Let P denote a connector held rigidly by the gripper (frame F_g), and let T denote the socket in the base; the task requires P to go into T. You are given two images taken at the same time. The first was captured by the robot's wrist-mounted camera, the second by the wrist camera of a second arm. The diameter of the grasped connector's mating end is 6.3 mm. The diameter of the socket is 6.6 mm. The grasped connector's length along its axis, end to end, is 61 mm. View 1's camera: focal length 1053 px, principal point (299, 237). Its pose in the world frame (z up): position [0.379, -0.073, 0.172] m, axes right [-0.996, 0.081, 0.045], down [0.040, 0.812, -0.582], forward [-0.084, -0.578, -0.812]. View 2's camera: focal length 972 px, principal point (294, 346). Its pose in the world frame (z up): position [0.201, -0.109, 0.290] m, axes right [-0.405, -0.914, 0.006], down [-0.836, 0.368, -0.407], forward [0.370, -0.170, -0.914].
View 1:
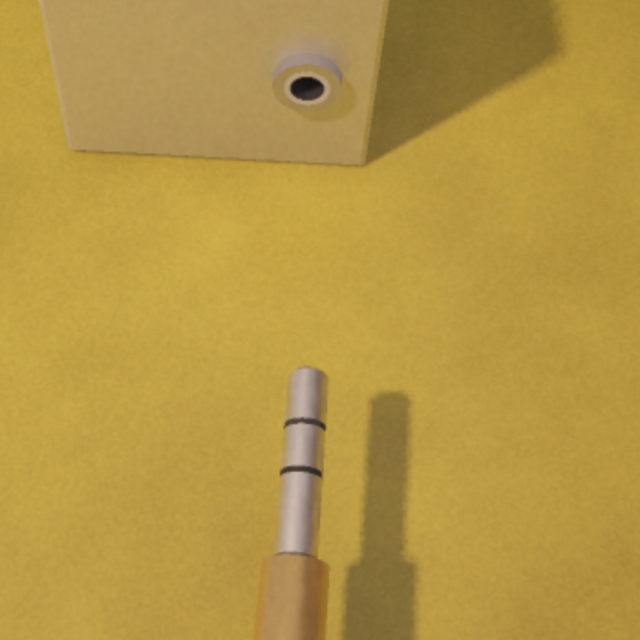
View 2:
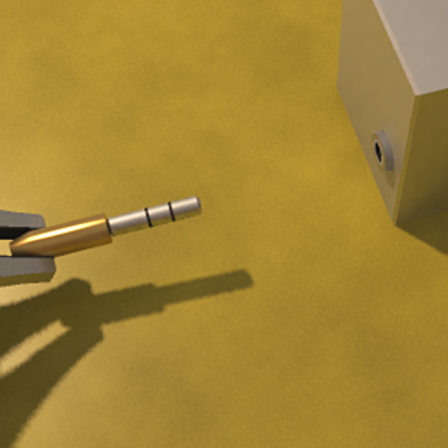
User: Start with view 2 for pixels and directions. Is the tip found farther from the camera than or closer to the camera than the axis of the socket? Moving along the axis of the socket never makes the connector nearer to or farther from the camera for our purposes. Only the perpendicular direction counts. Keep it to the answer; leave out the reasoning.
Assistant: closer
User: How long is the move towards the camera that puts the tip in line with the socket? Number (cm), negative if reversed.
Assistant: -0.10
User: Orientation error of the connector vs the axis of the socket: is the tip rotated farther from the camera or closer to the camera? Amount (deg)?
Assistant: closer, 3°
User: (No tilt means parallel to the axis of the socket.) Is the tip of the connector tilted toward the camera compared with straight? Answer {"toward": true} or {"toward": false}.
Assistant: {"toward": true}
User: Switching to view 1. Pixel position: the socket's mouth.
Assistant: (307, 88)
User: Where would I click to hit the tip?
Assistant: (309, 372)
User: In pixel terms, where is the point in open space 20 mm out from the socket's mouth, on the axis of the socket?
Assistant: (303, 170)
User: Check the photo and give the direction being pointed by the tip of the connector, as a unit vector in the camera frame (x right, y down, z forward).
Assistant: [0.07, -0.83, 0.55]
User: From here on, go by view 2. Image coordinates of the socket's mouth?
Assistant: (378, 152)
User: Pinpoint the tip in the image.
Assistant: (200, 204)
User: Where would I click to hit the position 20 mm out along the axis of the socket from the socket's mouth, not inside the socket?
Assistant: (320, 167)
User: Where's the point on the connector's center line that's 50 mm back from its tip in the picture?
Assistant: (46, 243)
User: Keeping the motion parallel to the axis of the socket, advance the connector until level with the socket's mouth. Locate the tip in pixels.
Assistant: (380, 157)
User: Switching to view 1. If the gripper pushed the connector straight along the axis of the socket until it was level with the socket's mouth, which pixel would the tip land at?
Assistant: (317, 89)
